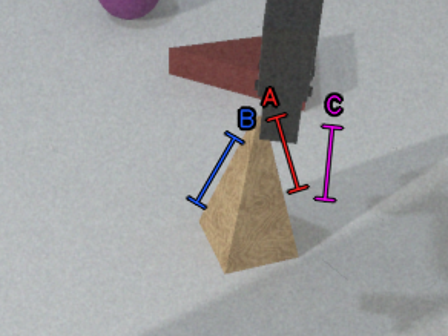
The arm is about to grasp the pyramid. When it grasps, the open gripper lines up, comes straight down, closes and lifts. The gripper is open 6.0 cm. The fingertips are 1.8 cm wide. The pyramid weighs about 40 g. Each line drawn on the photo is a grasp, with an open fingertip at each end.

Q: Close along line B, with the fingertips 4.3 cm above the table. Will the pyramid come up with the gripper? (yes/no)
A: no
